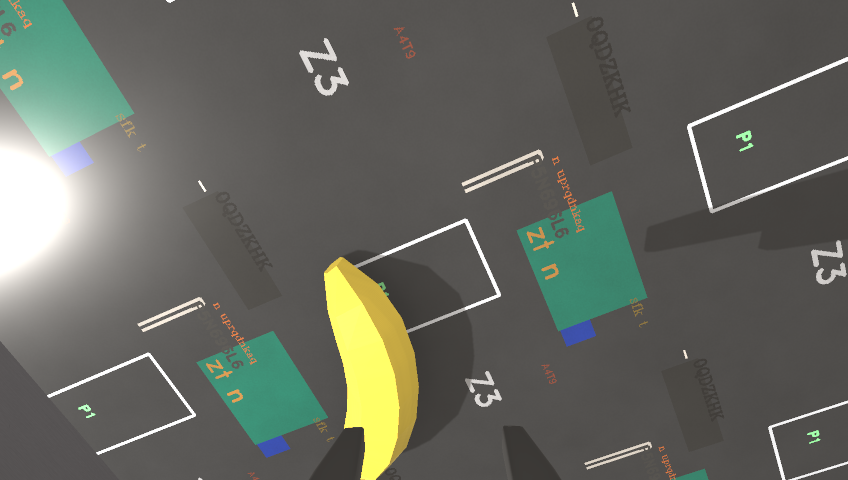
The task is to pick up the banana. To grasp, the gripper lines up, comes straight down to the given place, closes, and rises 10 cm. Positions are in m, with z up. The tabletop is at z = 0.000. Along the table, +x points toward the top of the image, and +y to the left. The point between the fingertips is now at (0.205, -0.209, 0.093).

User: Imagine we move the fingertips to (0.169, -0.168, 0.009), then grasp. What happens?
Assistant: A finger hits the banana on the way in.

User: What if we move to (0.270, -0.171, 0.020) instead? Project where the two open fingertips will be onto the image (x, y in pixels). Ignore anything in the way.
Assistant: (282, 173) and (388, 171)

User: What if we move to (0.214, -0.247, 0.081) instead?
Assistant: (486, 390) and (618, 388)

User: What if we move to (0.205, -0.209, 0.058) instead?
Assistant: (375, 370) and (489, 369)

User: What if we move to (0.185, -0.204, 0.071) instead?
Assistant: (361, 440) and (478, 438)
